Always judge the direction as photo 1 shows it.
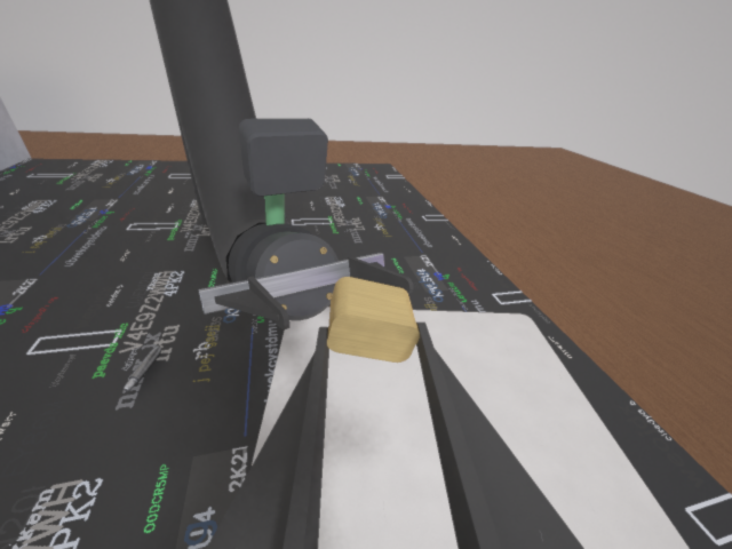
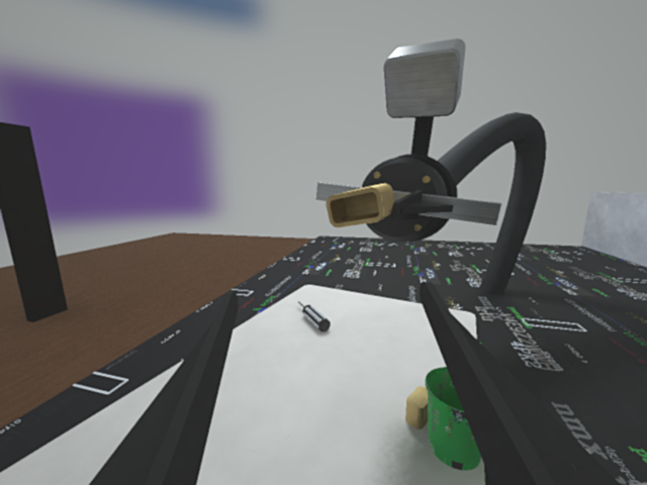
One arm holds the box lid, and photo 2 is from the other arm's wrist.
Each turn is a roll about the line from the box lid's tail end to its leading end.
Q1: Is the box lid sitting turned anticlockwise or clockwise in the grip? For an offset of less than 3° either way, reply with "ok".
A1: Clockwise
